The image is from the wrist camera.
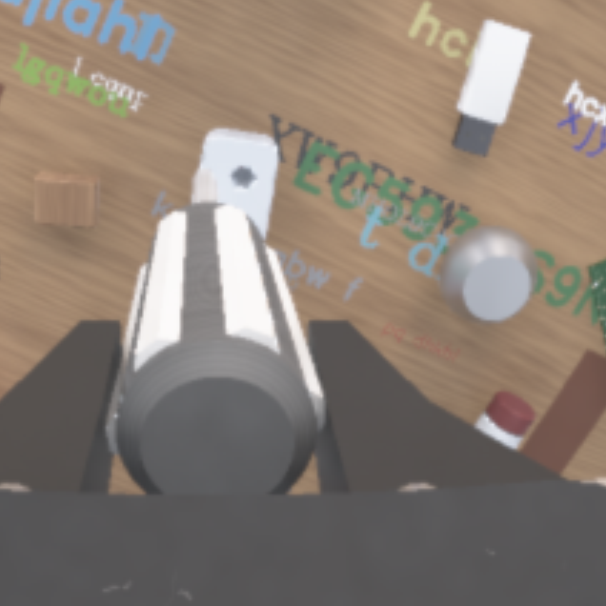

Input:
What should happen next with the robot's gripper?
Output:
Swing the grasped hex driver's rear end 3 degrees to the left and 6 degrees away from the viewer, pivoting on its tip. Roll it 8 degrees clockwise, as seen from its rear end. Move the grasped hex driver 11.8 mm to the right and 3.3 mm away from the viewer. Then guide it straight in.
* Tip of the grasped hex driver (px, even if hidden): (204, 179)
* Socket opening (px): (243, 178)
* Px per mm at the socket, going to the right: 3.1
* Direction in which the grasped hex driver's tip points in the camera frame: [-0.02, -0.22, 0.98]

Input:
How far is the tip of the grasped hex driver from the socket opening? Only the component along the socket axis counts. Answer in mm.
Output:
Hard to tell at this size: probably 2 to 30 mm. A closer look would settle it.
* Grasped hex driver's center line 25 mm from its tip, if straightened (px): (199, 204)
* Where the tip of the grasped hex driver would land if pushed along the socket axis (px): (207, 164)
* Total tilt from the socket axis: 6 degrees
